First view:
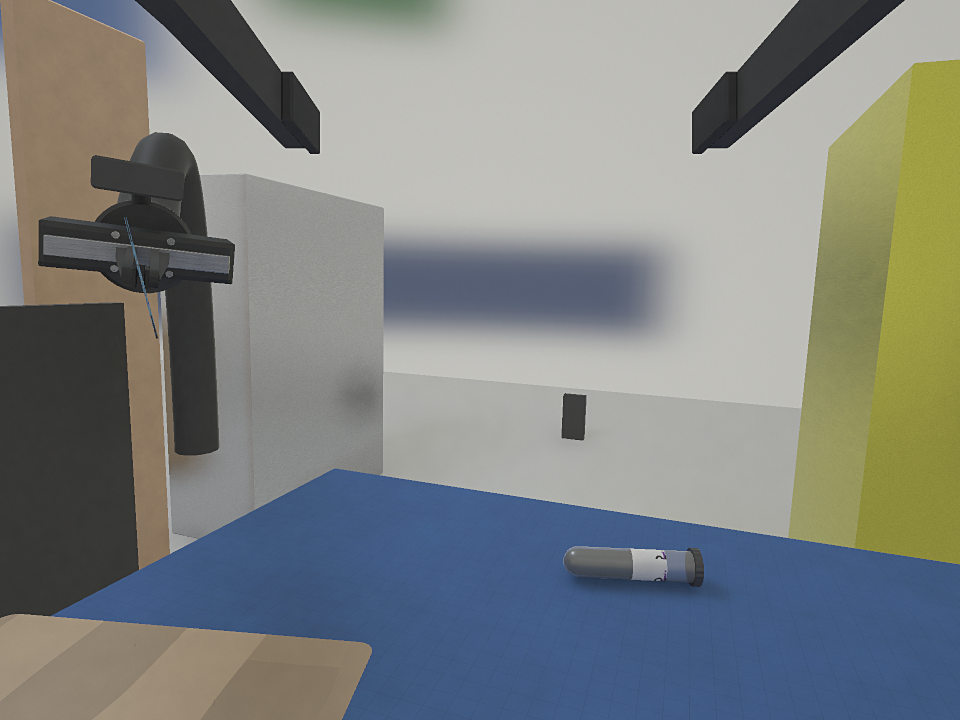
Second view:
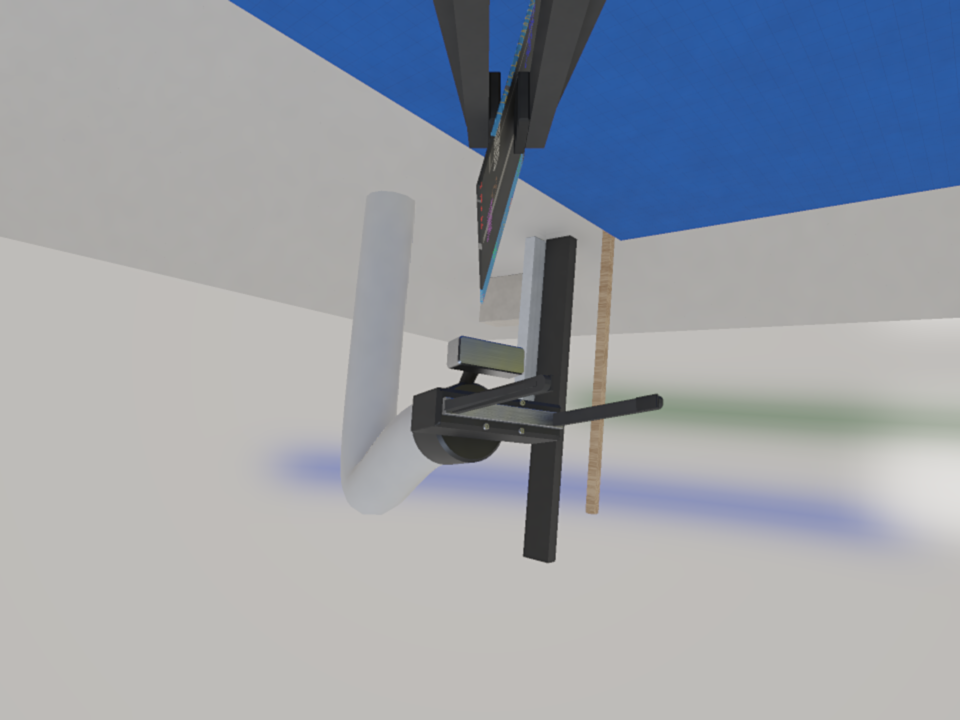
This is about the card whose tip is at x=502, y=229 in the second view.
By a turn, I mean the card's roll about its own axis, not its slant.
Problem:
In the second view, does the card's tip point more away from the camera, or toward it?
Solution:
Away
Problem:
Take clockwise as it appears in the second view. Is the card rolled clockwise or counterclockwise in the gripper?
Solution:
Clockwise
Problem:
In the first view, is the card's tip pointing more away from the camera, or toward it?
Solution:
Toward
